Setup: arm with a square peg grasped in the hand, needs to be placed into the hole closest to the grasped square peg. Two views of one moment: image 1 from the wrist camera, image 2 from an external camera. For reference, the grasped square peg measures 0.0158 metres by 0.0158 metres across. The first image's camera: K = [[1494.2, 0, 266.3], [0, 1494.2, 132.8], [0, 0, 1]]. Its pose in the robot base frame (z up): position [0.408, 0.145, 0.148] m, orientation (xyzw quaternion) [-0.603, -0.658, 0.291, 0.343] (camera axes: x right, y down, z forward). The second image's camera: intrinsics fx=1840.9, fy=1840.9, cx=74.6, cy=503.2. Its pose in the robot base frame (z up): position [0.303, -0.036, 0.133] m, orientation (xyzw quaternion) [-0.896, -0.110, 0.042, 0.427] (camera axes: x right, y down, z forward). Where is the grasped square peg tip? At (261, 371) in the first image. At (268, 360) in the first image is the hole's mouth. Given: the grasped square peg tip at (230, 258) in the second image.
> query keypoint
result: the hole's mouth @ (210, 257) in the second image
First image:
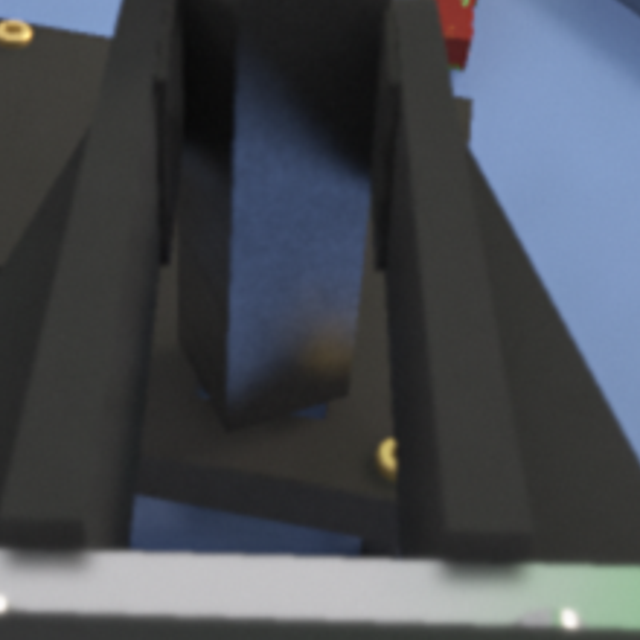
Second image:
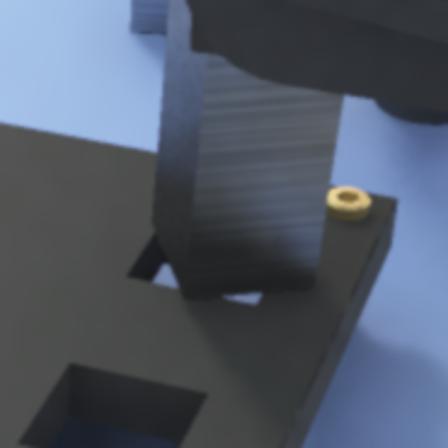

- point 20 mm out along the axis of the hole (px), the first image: (286, 237)
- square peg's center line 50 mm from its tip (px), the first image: (279, 33)
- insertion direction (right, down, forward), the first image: [-0.10, 0.80, 0.60]
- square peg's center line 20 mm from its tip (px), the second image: (247, 112)
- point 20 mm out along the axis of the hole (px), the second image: (221, 105)
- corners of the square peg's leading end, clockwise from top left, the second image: (157, 229), (271, 219), (306, 289), (187, 300)
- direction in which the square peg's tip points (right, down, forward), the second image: [-0.04, 0.73, 0.68]
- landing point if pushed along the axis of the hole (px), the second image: (230, 263)
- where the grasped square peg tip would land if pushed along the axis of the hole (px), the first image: (261, 375)

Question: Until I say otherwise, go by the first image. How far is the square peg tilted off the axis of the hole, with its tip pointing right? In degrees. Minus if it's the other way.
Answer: +3.5

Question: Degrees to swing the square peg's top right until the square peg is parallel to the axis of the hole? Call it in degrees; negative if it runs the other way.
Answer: +3.5

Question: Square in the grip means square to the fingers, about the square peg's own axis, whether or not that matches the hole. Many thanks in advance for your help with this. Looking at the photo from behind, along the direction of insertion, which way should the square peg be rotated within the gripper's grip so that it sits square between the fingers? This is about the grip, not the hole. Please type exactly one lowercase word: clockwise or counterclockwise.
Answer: clockwise

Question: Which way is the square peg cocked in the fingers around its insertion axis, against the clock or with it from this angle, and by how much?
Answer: Against the clock, 24.5°

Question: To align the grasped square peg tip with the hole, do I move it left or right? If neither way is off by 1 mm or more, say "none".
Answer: none

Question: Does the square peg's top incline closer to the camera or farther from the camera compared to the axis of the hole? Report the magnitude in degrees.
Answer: closer, 2.2°

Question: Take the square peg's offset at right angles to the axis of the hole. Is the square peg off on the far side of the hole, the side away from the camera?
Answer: No

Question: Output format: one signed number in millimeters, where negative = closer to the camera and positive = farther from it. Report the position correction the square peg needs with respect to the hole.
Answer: 2.7

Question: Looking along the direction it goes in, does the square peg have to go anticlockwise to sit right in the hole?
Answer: No

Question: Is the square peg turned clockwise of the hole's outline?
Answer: No.

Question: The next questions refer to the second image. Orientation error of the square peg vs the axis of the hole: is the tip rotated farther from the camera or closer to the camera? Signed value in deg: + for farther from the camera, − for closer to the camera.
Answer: +3.8
